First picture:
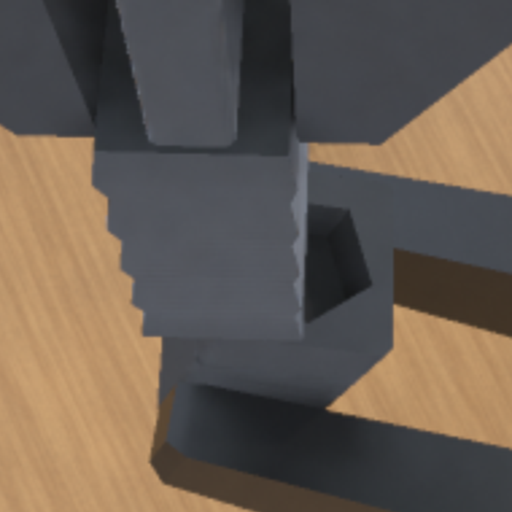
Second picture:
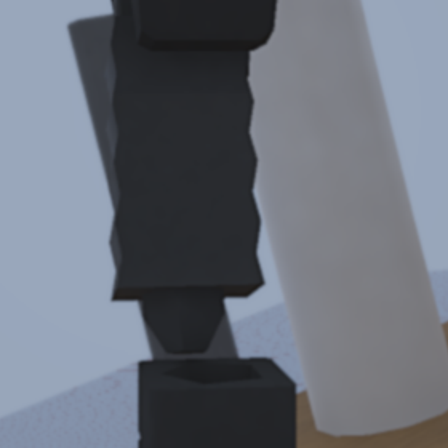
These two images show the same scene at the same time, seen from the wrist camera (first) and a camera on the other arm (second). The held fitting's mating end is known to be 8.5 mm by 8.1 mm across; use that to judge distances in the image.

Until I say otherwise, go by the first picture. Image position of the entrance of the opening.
(309, 256)
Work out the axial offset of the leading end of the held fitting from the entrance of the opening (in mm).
0.7 mm
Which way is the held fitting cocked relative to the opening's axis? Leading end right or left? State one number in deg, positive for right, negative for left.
16
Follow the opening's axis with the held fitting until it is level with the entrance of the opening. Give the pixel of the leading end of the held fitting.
(229, 268)
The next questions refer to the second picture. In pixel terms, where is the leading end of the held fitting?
(188, 352)
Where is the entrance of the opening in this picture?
(213, 372)
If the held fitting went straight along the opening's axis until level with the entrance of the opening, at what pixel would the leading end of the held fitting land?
(188, 360)
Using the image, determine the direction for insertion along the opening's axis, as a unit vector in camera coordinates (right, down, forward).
[0.00, 1.00, 0.00]
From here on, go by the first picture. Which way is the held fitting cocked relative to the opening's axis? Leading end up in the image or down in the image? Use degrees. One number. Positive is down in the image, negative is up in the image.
0
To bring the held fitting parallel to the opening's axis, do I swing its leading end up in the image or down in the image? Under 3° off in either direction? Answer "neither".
neither
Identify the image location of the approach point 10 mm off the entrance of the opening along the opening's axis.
(348, 207)
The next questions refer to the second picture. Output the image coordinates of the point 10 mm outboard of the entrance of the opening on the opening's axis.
(213, 269)
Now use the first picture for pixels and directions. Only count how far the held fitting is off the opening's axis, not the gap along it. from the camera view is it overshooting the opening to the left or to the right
to the left
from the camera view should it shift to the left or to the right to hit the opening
to the right
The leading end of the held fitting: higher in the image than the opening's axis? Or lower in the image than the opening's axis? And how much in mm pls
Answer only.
lower, 1.5 mm
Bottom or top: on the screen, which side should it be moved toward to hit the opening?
top
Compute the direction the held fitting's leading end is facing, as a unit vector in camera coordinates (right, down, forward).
[0.03, 0.47, 0.88]
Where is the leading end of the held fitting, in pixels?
(232, 265)
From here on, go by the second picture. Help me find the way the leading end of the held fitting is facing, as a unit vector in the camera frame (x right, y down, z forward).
[0.04, 0.96, -0.28]
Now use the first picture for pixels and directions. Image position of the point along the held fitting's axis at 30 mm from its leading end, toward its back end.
(204, 76)
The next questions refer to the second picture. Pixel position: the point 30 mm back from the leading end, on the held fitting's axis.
(175, 73)
